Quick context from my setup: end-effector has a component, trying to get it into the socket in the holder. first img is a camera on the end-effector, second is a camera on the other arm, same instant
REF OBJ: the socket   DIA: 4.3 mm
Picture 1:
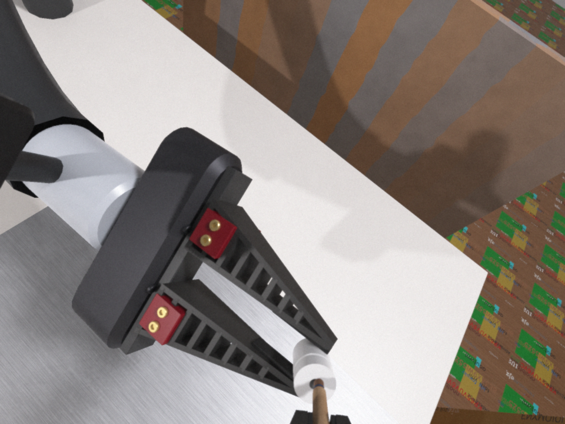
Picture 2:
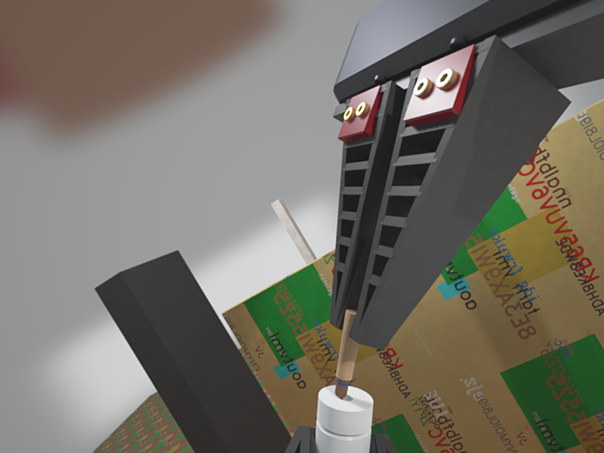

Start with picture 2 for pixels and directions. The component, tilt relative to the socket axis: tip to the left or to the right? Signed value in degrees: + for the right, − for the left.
-6

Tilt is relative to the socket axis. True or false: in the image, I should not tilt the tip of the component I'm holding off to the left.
True

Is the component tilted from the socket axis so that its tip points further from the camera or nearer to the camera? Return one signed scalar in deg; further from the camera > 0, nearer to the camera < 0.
0
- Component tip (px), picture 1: [318, 382]
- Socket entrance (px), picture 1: [315, 384]
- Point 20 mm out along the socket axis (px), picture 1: [320, 420]
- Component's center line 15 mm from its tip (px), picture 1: [320, 411]
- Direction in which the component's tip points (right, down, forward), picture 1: [0.07, -0.16, 0.98]
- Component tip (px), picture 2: [340, 395]
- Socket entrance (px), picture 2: [345, 397]
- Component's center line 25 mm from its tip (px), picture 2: [355, 315]
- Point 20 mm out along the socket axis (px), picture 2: [350, 332]
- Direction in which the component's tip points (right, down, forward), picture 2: [-0.18, 0.98, 0.02]
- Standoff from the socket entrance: 0 mm
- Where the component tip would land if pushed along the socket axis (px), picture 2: [340, 395]
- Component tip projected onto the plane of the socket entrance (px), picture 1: [318, 381]
